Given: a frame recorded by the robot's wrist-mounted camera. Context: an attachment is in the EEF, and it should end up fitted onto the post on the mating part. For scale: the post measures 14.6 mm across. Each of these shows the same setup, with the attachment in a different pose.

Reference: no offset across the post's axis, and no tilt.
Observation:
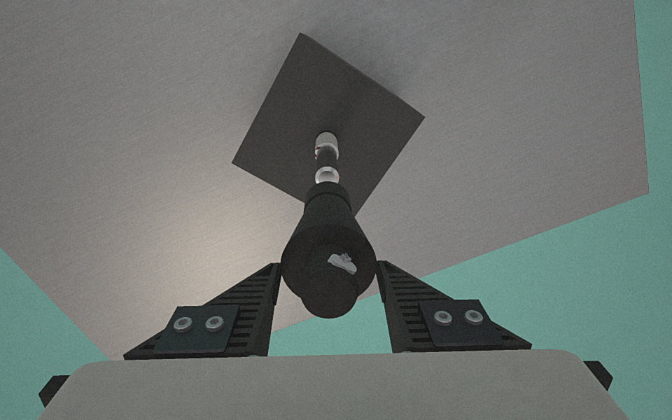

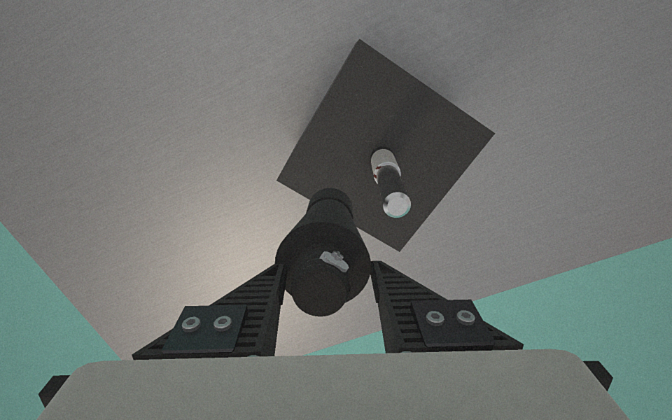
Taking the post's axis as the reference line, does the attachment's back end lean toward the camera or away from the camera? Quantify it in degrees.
toward, 3°
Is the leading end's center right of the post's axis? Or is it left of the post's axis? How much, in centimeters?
left, 3.5 cm
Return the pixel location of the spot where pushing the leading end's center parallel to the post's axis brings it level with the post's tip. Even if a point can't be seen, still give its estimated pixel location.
(330, 208)
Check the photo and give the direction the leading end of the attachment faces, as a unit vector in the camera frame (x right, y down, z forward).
[0.03, -0.36, 0.93]

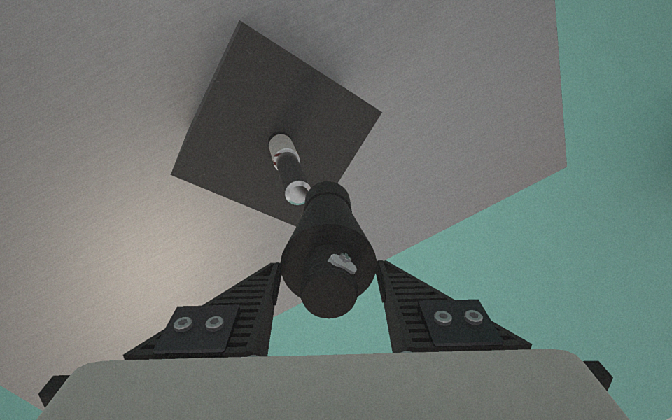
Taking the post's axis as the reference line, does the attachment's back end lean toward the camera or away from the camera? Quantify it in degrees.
toward, 7°
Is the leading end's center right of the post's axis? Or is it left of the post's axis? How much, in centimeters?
right, 1.2 cm
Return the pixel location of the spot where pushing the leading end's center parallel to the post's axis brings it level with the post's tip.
(322, 191)
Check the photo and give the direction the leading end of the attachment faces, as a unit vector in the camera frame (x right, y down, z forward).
[-0.03, -0.42, 0.91]

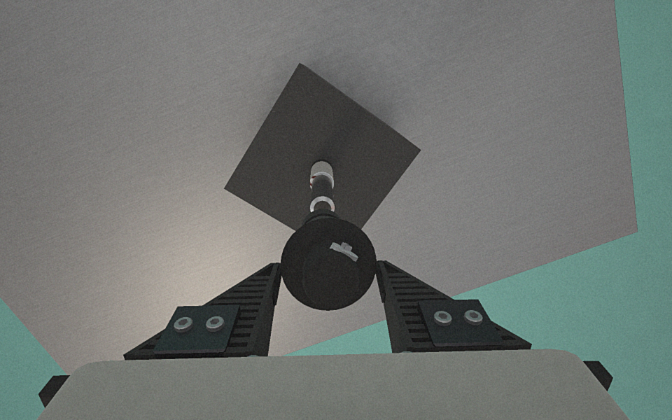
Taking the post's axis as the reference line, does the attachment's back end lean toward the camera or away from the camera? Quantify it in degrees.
toward, 11°
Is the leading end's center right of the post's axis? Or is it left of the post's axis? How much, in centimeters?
0.0 cm
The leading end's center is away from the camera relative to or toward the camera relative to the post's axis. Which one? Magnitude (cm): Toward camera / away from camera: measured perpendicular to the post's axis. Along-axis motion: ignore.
away, 0.3 cm
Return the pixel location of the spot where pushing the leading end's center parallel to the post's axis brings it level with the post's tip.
(322, 213)
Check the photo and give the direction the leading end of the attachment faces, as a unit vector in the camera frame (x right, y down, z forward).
[-0.07, -0.16, 0.98]

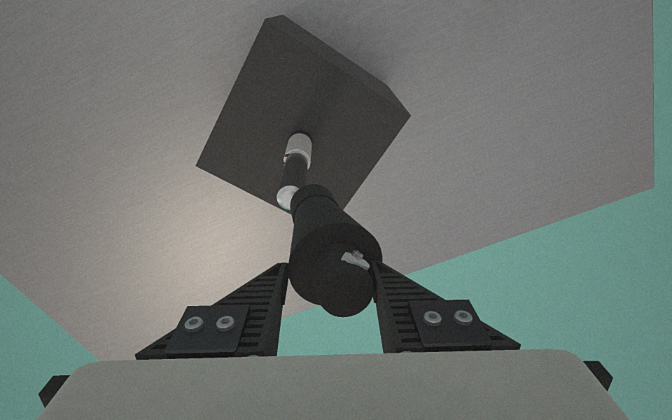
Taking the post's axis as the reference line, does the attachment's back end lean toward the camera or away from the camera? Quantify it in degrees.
toward, 7°
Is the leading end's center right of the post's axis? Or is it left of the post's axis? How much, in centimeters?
right, 1.2 cm
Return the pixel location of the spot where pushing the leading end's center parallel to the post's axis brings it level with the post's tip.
(312, 201)
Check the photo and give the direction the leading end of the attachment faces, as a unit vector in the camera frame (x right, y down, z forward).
[-0.20, -0.39, 0.90]
